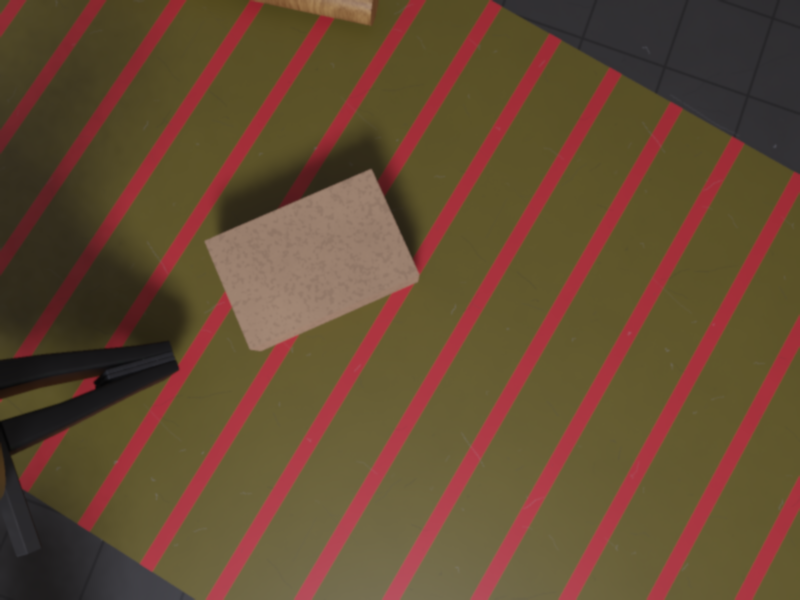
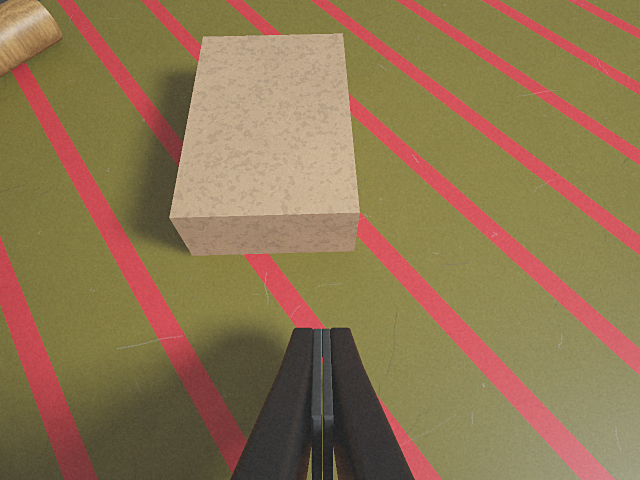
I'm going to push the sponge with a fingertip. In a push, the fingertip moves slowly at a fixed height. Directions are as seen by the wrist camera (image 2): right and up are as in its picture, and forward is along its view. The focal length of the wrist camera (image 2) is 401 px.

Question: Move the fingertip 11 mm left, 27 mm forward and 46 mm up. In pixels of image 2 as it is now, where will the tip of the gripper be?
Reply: (289, 207)

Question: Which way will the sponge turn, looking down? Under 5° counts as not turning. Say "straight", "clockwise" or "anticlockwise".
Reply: straight
